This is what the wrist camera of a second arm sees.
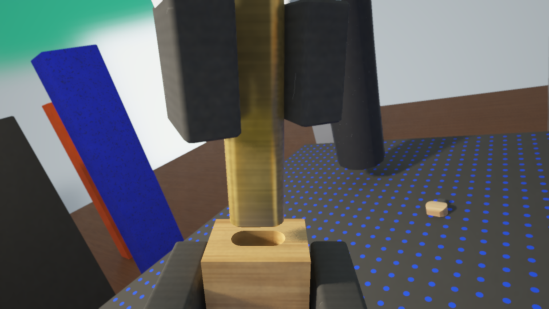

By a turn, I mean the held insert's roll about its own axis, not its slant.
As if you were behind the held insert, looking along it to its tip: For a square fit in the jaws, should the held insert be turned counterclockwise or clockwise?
counterclockwise
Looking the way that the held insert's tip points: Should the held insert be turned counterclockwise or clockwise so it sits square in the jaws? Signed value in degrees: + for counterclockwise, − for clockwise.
27.5
